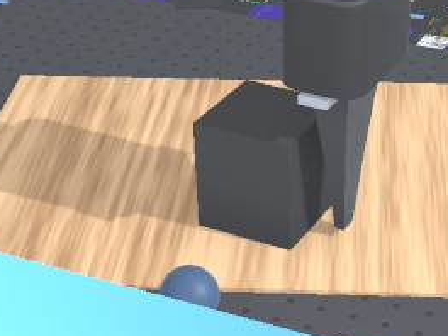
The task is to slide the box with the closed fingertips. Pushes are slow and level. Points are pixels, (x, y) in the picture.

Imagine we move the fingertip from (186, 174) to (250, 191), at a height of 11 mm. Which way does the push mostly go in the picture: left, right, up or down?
right

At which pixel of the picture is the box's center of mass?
(267, 163)

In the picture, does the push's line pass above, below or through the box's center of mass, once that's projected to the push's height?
Through it

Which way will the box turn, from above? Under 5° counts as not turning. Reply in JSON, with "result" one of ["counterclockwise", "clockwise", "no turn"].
{"result": "no turn"}
